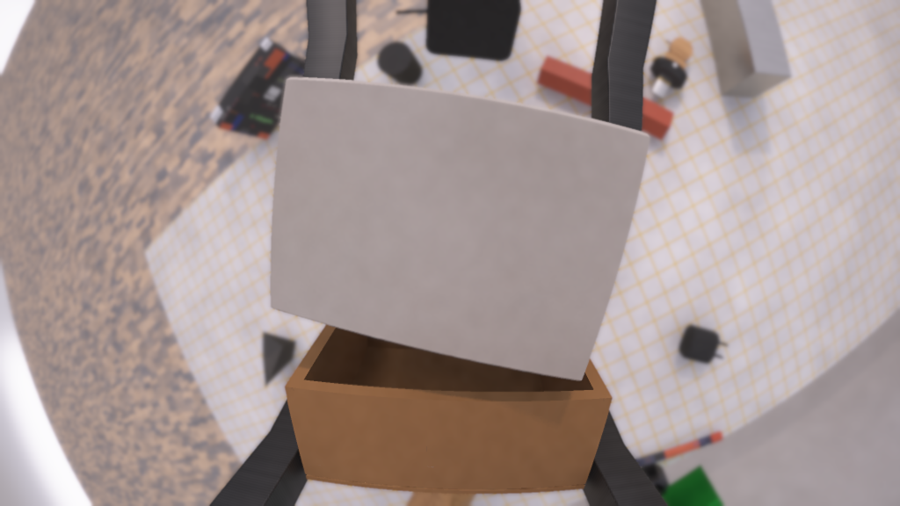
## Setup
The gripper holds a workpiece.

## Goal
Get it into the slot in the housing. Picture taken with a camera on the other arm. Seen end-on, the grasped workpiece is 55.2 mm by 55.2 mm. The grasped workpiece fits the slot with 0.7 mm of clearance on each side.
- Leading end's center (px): (444, 290)
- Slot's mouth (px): (450, 324)
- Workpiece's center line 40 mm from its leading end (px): (476, 111)
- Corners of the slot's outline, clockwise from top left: (364, 282), (539, 287), (593, 389), (303, 379)
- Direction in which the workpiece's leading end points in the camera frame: [-0.17, 0.94, 0.28]
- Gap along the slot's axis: 11.4 mm
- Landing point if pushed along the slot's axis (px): (443, 335)
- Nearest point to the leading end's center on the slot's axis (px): (452, 282)

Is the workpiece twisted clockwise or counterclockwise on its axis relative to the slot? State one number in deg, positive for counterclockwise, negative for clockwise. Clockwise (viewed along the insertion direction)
-8

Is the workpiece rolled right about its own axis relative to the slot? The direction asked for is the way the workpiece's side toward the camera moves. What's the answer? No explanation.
No

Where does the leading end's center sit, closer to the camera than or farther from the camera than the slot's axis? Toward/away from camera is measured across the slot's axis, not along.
Closer

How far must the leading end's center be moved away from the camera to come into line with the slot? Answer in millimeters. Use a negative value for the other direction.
5.7

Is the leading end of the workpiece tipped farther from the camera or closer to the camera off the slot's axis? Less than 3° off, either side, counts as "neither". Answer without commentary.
neither

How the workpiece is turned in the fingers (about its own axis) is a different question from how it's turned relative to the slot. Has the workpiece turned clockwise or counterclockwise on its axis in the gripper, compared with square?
Clockwise

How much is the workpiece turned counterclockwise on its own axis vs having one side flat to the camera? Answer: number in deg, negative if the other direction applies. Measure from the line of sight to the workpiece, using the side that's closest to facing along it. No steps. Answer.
-6

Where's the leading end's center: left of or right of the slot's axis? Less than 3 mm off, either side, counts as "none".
none

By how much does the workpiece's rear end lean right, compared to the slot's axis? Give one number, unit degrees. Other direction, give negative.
8

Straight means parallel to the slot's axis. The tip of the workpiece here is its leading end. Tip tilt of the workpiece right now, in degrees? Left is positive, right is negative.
+8°
